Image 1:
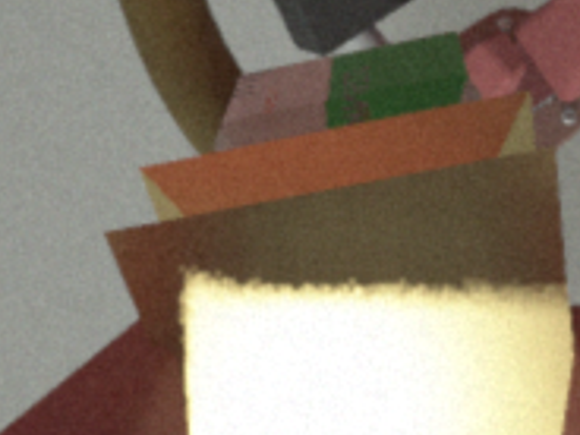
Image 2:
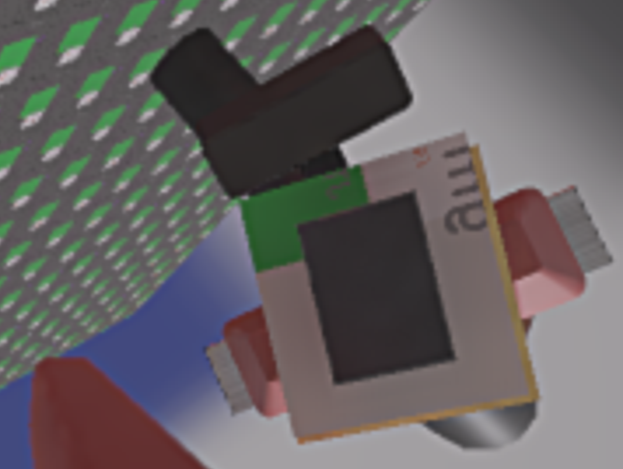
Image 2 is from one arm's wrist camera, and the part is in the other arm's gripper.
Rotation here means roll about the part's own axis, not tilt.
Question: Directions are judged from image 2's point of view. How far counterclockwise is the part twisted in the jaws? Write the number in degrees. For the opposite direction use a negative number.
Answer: -10.7
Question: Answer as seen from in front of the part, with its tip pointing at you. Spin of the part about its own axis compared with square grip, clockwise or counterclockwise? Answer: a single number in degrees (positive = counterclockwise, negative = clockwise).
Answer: -10.7
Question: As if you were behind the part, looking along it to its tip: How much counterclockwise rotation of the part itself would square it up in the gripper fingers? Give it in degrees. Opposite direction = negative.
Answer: -10.7
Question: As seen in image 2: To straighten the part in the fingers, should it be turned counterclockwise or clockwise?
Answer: counterclockwise
